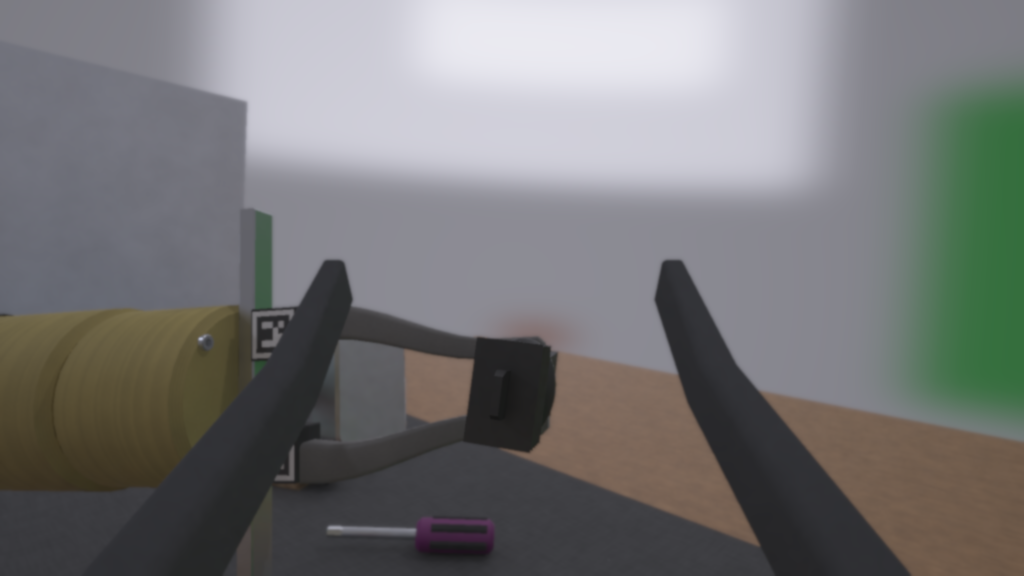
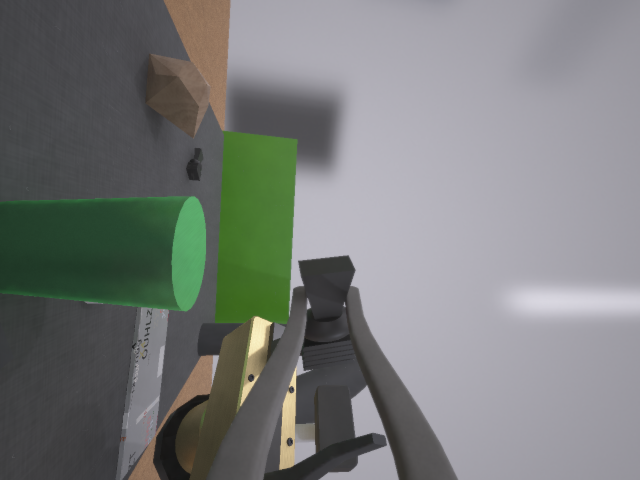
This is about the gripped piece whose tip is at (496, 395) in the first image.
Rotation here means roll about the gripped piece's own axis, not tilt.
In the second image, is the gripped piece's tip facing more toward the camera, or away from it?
away
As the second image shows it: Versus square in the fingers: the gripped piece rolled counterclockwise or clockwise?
counterclockwise
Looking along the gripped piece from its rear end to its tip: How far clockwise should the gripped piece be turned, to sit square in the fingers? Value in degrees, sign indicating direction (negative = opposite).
9.8
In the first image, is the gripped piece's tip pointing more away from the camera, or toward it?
toward
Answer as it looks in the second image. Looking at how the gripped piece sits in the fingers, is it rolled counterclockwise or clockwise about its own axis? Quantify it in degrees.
9.8 deg counterclockwise
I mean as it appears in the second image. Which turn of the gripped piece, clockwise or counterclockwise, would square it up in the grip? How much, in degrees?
9.8 deg clockwise
